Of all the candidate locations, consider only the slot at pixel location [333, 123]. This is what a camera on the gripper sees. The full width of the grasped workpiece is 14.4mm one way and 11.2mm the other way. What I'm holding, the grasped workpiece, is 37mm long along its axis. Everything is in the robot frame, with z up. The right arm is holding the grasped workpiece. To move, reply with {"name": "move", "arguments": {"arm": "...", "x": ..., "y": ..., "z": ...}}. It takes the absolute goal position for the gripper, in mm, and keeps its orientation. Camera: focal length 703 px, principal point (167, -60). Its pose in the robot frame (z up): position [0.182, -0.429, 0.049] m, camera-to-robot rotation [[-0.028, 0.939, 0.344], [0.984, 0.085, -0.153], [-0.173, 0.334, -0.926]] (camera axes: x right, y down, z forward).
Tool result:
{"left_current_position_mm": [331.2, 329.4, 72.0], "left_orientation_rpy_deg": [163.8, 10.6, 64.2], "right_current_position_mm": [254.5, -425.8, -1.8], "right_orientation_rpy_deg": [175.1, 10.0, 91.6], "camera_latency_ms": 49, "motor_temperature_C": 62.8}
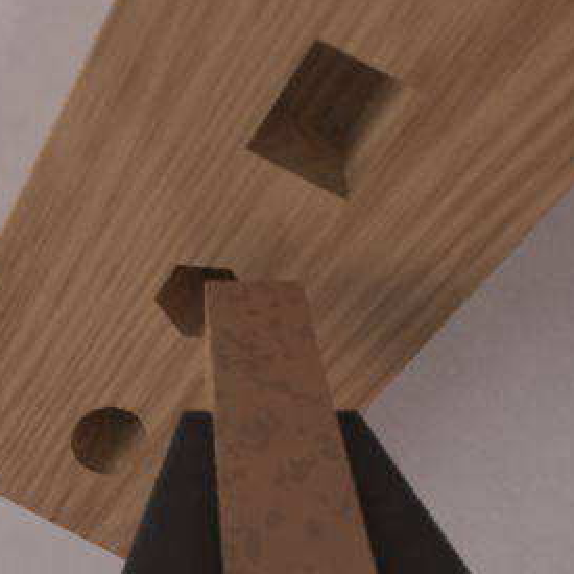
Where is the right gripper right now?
[254.5, -425.8, -1.8]

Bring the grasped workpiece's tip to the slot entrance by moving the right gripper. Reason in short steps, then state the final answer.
Now at [254.5, -425.8, -1.8]
Move by [-25.1, 7.2, -7.4]
x: 254.5 - 25.1 = 229.4
y: -425.8 + 7.2 = -418.6
z: -1.8 - 7.4 = -9.2
Final answer: {"name": "move", "arguments": {"arm": "right", "x": 229.4, "y": -418.6, "z": -9.2}}
